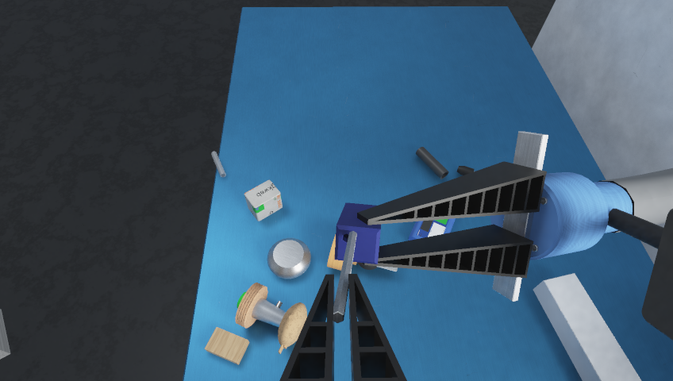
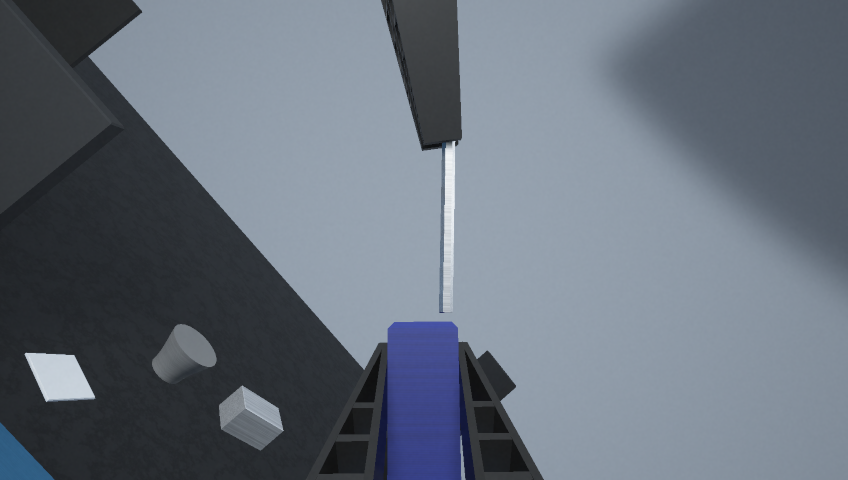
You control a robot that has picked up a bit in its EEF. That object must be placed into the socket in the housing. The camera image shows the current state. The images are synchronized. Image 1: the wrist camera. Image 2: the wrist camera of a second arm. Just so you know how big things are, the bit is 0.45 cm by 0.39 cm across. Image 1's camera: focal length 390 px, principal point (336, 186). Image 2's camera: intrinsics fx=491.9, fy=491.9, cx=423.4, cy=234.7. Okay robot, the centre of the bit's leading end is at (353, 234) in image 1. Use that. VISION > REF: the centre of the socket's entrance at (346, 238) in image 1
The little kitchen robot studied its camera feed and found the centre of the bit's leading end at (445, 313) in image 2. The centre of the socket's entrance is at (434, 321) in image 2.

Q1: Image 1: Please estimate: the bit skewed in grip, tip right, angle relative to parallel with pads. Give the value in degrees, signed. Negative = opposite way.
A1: 6
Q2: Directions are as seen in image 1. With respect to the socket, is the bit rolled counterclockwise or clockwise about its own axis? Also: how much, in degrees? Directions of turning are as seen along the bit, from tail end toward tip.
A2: Unclear from this view: somewhere between 20° clockwise and 9° counterclockwise. A closer look or another angle would help.
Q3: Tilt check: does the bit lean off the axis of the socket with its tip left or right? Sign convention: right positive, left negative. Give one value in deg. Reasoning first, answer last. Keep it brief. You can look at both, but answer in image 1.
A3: Tip at (353, 234)
50 mm back along its center line: (345, 274)
If it were straight, that would be at (341, 277)
The difference has a component of 3.6 px right
At about 2.42 px/mm, that's 3.6 / 2.42 = 1.5 mm
Its tail end leans asin(1.5 / 50) = 2° that way, so its tip points left
Answer: -2
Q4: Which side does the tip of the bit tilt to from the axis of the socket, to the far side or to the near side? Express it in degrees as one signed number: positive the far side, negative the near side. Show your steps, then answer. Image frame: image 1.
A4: Tip at (353, 234)
50 mm back along its center line: (345, 274)
If it were straight, that would be at (341, 277)
The difference has a component of 4.4 px to the near side
At about 2.19 px/mm, that's 4.4 / 2.19 = 2.0 mm
Its tail end leans asin(2.0 / 50) = 2° that way, so its tip points to the far side
Answer: 2
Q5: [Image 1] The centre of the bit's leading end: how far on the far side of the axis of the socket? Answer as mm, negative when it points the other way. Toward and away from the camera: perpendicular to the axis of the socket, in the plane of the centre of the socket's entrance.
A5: -4.3
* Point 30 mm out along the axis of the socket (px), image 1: (339, 261)
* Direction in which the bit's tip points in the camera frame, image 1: [0.10, -0.21, 0.97]
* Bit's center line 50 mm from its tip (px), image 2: (448, 164)
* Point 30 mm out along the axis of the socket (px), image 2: (433, 233)
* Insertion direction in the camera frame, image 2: [0.01, 0.98, -0.18]
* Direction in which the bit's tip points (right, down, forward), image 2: [-0.02, 0.99, -0.14]
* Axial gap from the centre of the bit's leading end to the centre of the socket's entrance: 2.8 mm
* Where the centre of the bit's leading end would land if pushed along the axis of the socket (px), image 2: (445, 321)
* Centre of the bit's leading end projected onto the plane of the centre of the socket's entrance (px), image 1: (353, 232)
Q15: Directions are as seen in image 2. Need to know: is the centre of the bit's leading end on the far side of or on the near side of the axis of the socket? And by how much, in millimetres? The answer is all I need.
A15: Near side, 3.5 mm
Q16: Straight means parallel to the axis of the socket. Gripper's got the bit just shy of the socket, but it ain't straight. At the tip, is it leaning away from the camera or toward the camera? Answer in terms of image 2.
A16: Away
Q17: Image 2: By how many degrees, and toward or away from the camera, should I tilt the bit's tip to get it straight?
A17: 2 degrees, toward the camera.
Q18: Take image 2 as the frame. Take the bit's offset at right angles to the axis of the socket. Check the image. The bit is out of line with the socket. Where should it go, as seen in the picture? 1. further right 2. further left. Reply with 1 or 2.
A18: 2
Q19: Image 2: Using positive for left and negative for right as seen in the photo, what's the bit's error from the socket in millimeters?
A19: -3.7 mm
